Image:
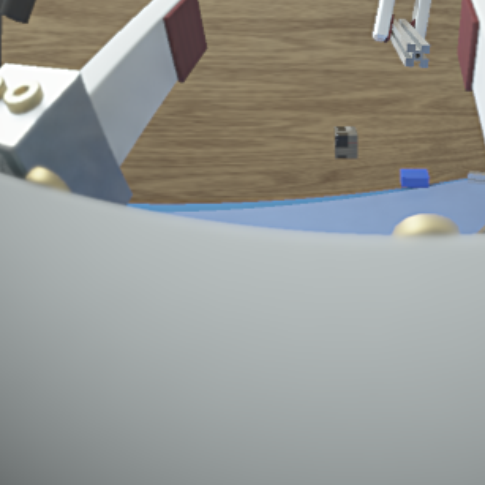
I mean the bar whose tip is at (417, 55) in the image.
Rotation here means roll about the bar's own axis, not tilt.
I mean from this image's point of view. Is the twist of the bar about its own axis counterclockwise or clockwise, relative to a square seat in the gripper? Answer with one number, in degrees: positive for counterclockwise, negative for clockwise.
8

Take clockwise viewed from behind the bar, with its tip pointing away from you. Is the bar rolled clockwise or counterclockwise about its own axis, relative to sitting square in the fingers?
Clockwise

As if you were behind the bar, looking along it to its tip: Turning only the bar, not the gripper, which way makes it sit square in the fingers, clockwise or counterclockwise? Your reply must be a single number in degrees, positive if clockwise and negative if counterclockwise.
-8

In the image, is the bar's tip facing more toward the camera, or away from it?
Toward
